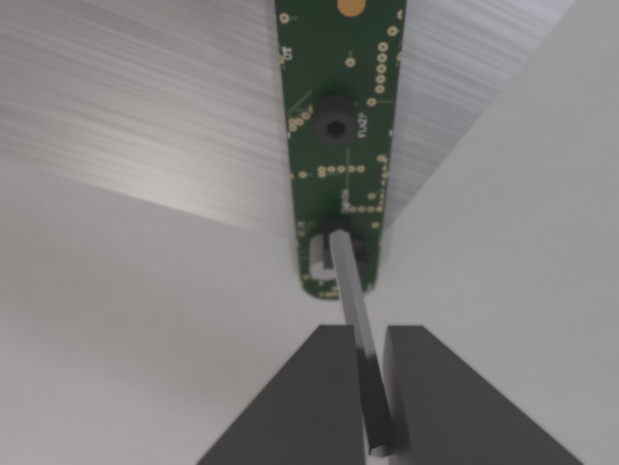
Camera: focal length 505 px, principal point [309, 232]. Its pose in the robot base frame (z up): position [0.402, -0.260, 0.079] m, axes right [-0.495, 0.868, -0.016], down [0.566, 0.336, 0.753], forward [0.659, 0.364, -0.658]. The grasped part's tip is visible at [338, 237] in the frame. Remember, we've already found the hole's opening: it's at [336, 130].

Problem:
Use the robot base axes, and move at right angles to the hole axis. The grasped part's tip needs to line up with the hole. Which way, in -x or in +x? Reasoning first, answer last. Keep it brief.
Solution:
Move right ≈ 0.1 mm, along [-0.55, 0.84, 0.00]
Move away from the camera ≈ -2.6 mm, along [0.84, 0.55, 0.00]
x: 0.1 × -0.55 + -2.6 × 0.84 = -2.2 mm
Answer: -x
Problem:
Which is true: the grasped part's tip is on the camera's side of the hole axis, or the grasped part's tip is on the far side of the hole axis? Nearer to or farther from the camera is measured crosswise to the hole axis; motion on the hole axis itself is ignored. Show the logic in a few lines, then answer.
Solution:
Tip at [338, 237], hole at [336, 130]
Gap along the axis ≈ 21.6 mm
Pushed straight in, it lands at [336, 142]
Its miss has a component of 12.4 px away from the camera
Scale that way ≈ 4.67 px/mm
Offset = 12.4 / 4.67 = 2.7 mm
Answer: Far side
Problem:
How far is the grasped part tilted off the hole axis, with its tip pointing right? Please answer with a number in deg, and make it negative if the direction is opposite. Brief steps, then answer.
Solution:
Tip at [338, 237]
30 mm back along its center line: [379, 431]
If it were straight, that would be at [345, 451]
The difference has a component of 33.4 px right
At about 9.7 px/mm, that's 33.4 / 9.7 = 3.4 mm
Its tail end leans asin(3.4 / 30) = 7° that way, so its tip points left
Answer: -7
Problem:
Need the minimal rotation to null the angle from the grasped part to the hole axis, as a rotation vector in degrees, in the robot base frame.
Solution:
[1, 10, 0]
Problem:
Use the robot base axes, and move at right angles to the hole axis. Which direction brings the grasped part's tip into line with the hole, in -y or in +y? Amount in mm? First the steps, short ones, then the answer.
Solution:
Move right ≈ 0.1 mm, along [-0.55, 0.84, 0.00]
Move away from the camera ≈ -2.6 mm, along [0.84, 0.55, 0.00]
y: 0.1 × 0.84 + -2.6 × 0.55 = -1.3 mm
Answer: 1.3 mm -y
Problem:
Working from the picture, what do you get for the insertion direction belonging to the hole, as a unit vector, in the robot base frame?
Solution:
[0.00, 0.00, -1.00]
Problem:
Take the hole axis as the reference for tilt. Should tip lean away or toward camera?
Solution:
toward
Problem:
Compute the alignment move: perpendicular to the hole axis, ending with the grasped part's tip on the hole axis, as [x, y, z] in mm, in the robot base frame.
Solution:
[-2.3, -1.4, 0.0]
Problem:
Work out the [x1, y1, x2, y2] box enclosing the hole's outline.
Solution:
[327, 122, 345, 138]
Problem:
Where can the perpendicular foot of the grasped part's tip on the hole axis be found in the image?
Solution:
[339, 224]
